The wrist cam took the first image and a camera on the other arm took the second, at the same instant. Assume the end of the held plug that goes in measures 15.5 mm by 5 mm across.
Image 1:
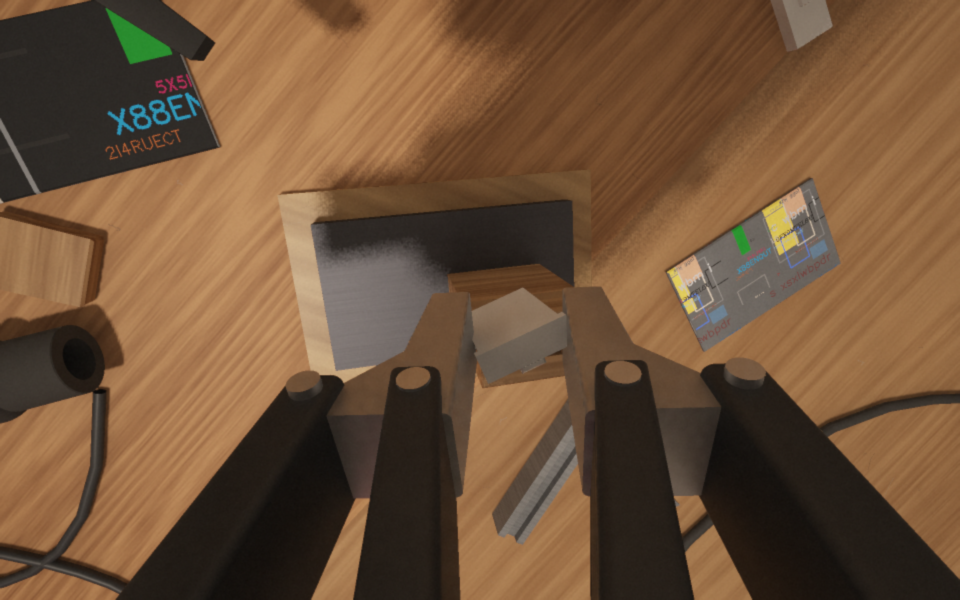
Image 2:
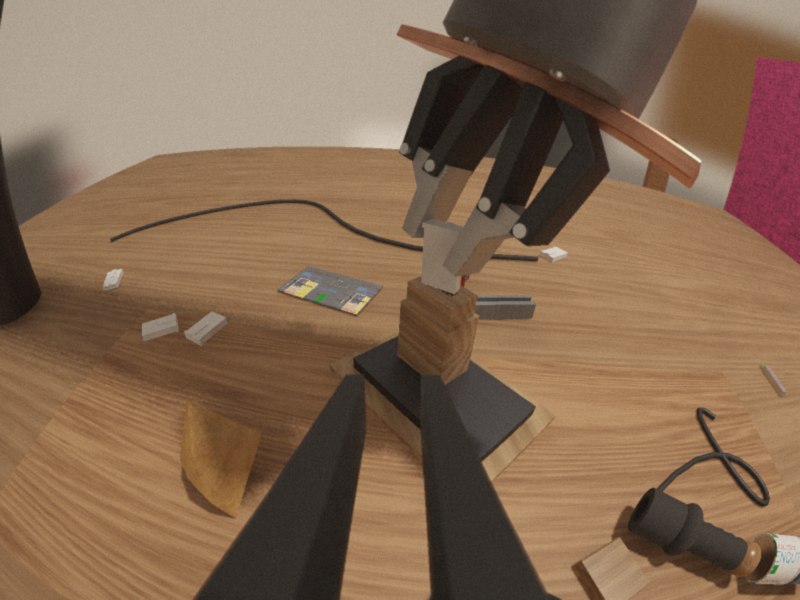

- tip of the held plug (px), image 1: (495, 311)
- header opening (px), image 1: (534, 348)
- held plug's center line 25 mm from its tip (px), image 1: (523, 344)
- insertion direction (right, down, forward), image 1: [-0.18, -0.26, 0.95]
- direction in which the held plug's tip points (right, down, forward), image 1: [-0.17, -0.21, 0.96]
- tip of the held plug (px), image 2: (440, 286)
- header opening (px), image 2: (442, 287)
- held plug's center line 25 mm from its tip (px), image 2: (445, 231)
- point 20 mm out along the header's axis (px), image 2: (447, 250)
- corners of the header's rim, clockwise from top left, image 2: (426, 282), (434, 279), (458, 293), (450, 297)
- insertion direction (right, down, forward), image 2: [-0.06, 0.83, 0.55]
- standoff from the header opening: 12.8 mm
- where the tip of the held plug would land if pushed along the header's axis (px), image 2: (437, 311)
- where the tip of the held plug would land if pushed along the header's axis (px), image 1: (485, 296)
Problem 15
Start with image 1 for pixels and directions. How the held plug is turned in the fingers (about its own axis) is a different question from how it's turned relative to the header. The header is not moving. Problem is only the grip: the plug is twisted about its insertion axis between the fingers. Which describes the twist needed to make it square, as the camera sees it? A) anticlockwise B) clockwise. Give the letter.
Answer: B
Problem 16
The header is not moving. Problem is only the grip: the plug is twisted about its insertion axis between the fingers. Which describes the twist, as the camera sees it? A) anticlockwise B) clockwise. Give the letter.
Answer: A
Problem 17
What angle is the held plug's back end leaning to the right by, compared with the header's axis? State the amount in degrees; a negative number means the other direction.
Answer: -0.7
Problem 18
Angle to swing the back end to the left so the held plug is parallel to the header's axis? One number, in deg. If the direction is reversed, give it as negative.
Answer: -0.7
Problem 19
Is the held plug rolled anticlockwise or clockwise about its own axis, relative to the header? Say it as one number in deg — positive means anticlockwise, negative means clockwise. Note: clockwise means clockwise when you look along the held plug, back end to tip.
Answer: +18.3
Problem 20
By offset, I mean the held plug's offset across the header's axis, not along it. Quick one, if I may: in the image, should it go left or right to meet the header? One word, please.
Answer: right
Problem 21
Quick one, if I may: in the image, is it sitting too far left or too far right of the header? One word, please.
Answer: left
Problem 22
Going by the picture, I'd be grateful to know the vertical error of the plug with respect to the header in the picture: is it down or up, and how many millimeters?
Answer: Up, 15.0 mm
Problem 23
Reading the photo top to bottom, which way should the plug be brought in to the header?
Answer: Toward the bottom
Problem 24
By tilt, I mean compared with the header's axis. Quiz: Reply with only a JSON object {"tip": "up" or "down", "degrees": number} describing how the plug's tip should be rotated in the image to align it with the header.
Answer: {"tip": "up", "degrees": 3.1}
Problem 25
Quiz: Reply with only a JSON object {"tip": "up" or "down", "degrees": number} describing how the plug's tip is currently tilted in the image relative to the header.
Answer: {"tip": "down", "degrees": 3.1}
